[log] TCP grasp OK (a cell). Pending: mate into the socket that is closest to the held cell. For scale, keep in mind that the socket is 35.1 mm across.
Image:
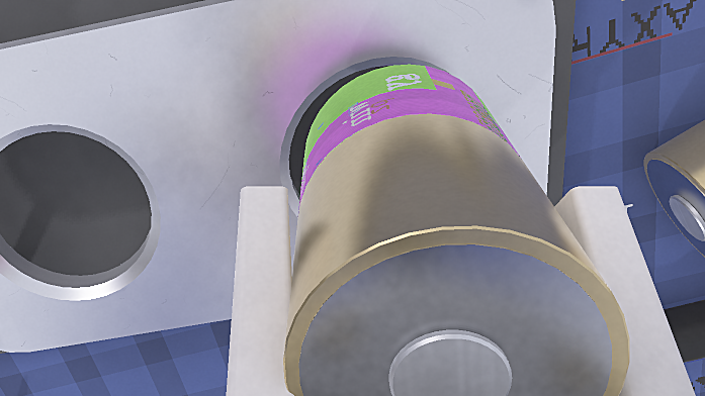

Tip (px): (397, 157)
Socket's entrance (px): (381, 160)
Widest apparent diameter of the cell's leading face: 193 px
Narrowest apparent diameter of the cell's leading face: 172 px
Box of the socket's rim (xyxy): [290, 68, 473, 241]
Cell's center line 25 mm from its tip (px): (411, 218)
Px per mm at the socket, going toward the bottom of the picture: 5.0
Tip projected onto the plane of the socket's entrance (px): (387, 142)
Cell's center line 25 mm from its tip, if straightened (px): (437, 218)
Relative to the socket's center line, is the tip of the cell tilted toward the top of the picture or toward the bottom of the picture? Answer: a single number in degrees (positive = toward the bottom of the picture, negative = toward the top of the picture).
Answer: -1
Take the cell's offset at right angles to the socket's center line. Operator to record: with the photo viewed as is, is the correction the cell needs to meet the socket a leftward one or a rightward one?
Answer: Leftward
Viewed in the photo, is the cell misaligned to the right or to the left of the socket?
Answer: Right
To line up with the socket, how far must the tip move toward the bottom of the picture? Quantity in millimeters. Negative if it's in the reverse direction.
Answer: 3.7
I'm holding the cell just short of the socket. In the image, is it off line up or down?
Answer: up
